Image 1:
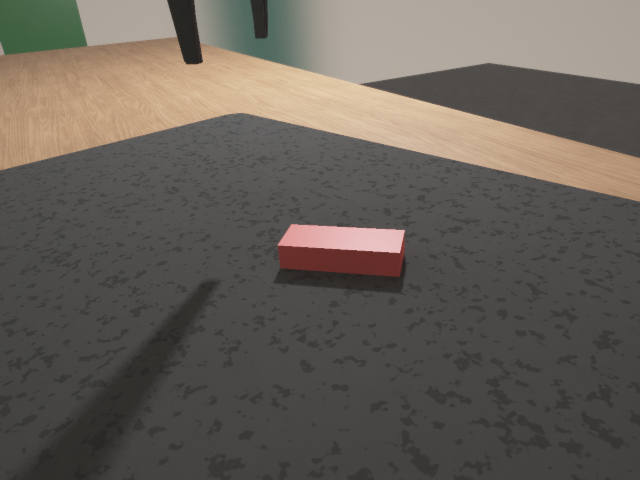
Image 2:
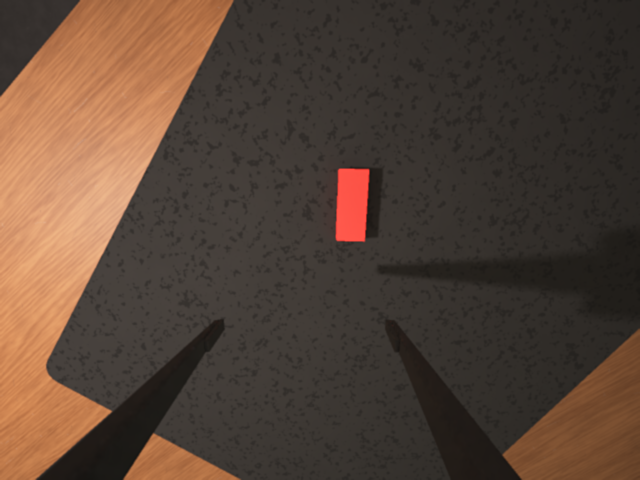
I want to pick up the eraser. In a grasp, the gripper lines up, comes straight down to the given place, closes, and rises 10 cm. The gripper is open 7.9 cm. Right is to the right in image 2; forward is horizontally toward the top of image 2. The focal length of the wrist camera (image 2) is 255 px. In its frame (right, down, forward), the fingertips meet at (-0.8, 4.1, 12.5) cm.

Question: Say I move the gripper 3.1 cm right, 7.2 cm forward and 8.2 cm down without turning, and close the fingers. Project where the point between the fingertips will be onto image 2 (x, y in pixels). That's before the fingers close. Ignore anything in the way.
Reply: (352, 177)

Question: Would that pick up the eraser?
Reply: Yes.
